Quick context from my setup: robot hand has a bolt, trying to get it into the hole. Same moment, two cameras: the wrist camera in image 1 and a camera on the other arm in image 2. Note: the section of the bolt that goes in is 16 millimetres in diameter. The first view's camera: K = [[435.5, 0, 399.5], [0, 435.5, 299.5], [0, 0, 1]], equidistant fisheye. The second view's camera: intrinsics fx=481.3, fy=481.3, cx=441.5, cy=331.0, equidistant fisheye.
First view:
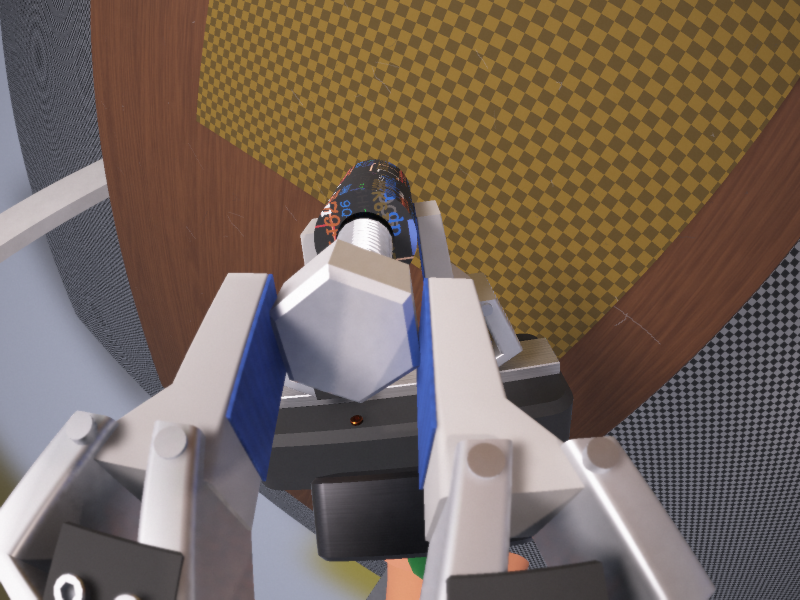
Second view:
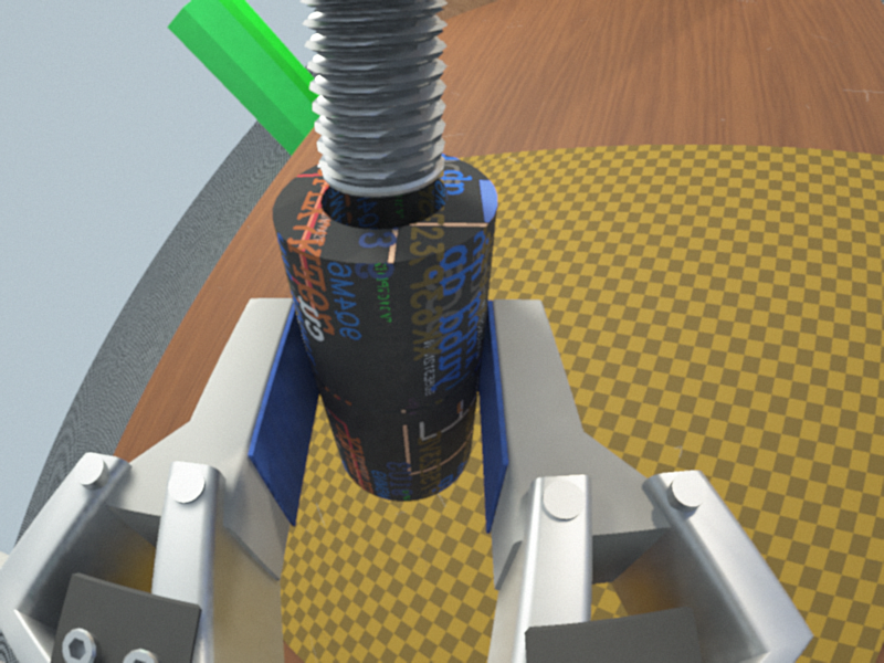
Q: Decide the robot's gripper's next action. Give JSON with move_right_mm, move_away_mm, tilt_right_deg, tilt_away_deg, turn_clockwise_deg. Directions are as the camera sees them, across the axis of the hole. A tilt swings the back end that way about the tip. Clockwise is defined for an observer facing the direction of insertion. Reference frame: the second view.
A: {"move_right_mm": -0.1, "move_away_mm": 0.0, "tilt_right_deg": 0, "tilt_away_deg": 0, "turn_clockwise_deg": 0}

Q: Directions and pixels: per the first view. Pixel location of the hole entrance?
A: (365, 240)

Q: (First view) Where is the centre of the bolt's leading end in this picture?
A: (364, 244)

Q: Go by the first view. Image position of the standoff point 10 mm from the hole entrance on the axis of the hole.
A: (362, 252)

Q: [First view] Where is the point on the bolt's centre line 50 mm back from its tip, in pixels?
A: (346, 337)

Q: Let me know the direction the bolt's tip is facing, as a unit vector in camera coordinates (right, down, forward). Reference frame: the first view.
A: [-0.01, -0.44, 0.90]

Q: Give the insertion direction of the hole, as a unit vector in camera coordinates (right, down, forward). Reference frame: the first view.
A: [-0.01, -0.44, 0.90]

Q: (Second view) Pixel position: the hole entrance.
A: (383, 194)

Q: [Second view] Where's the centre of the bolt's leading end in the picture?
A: (383, 169)

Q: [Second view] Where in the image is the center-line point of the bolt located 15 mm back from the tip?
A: (376, 56)

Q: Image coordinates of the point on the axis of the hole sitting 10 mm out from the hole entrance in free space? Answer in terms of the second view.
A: (379, 124)

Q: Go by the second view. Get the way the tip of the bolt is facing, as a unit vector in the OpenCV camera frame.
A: [-0.01, 0.69, 0.72]

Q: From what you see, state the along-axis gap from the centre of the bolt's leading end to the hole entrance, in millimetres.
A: 3.7 mm

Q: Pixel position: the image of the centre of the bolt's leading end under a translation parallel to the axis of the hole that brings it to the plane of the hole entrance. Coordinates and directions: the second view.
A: (384, 194)

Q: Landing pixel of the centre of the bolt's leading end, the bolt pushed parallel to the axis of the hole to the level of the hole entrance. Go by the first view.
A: (365, 240)
